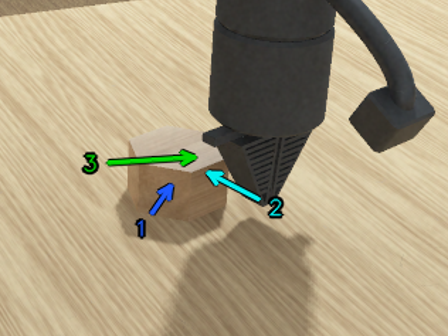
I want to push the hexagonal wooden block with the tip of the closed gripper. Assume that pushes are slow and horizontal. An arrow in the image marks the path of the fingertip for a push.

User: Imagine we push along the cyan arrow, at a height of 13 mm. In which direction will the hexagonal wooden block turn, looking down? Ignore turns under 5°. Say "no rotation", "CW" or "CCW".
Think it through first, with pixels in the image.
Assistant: The push goes from [258, 199] to [209, 173].
In the image, it goes mostly left.
The center of mass is at [177, 172]. Projected to the push's height, it's at [177, 178].
The push's line passes above the center of mass.
Pushing left, above the center of mass, turns it counterclockwise.
Answer: CCW
